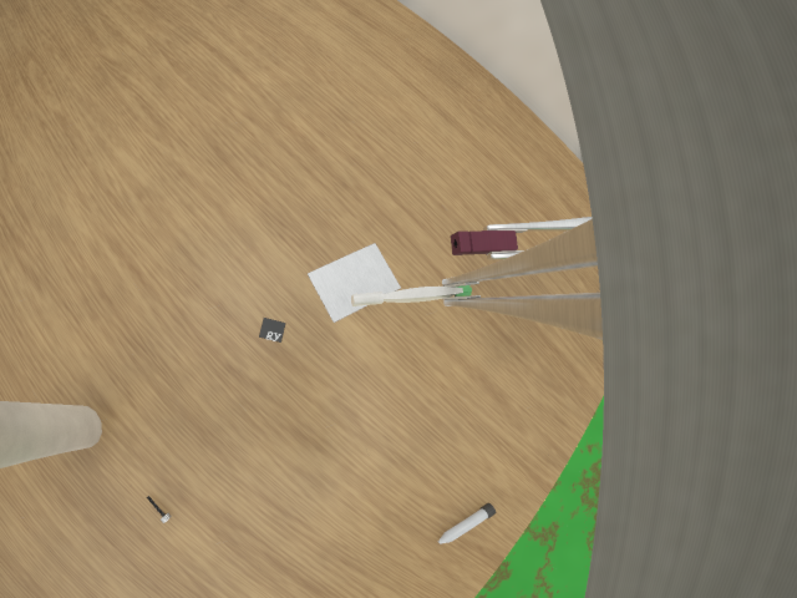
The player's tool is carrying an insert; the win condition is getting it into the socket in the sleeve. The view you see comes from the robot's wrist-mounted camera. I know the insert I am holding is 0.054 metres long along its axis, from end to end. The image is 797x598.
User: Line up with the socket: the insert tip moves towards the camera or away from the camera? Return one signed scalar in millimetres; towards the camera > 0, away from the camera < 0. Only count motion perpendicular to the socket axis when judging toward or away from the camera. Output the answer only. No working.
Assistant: -26

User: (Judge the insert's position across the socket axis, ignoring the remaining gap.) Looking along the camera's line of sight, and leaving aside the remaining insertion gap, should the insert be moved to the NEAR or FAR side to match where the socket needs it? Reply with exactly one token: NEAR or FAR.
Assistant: FAR

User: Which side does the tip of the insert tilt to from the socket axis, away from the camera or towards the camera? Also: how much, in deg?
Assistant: away, 1°

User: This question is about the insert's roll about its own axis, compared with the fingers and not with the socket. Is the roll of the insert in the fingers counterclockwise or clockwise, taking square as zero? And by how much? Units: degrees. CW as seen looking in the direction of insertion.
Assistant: Hard to tell from this view: somewhere between 5° clockwise and 55° counterclockwise. I'd look again from closer, or from another side.

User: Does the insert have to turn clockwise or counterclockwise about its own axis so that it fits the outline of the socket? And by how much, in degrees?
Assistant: Unclear from this view: somewhere between 51° clockwise and 9° counterclockwise. I'd look again from closer, or from another side.

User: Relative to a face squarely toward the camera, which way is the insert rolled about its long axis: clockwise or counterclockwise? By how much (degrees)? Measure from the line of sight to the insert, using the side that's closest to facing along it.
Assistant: Unclear from this view: somewhere between 27° clockwise and 33° counterclockwise. A closer look or another angle would help.
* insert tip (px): [469, 290]
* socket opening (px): [455, 243]
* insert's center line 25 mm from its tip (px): [418, 294]
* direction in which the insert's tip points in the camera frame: [0.96, -0.08, 0.28]
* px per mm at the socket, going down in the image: 1.9
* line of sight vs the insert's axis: 63°
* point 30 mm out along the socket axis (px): [400, 246]

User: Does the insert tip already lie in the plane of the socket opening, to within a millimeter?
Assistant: no
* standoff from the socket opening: 6 mm
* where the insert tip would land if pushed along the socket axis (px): [481, 289]
